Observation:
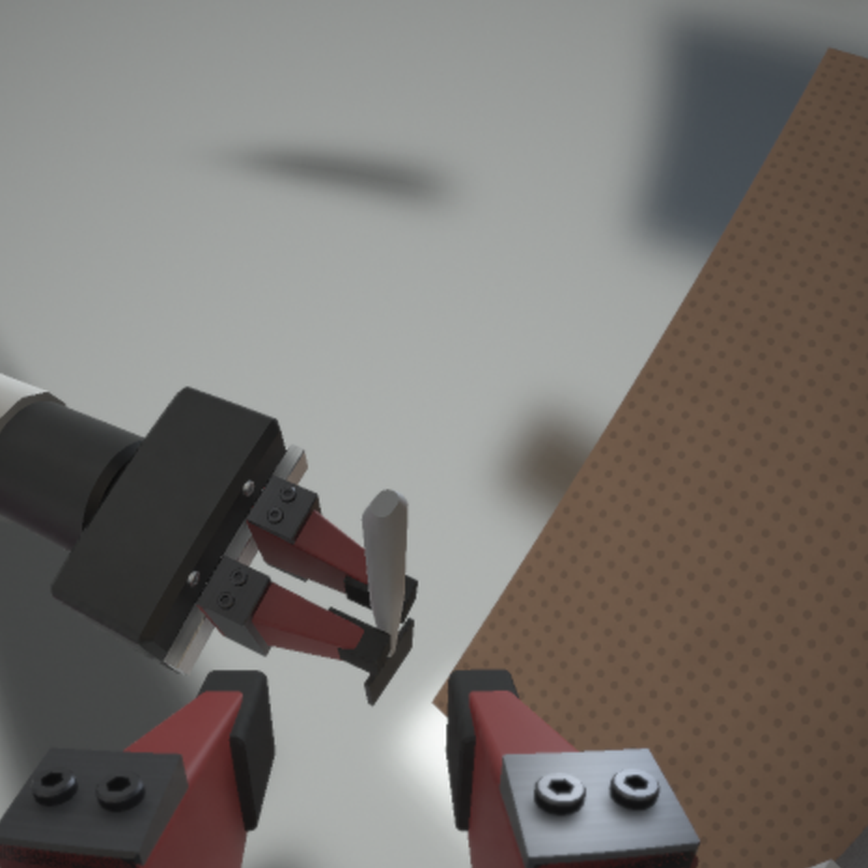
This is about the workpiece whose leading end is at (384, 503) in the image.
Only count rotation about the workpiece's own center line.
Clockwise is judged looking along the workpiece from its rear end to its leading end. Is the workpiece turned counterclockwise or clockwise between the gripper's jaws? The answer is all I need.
Counterclockwise
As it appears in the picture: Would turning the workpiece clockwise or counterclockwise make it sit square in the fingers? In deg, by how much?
Counterclockwise, 7.5°
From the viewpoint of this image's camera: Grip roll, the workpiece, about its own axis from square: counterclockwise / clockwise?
Clockwise
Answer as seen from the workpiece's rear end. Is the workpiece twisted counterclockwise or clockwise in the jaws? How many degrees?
Counterclockwise, 7.5°
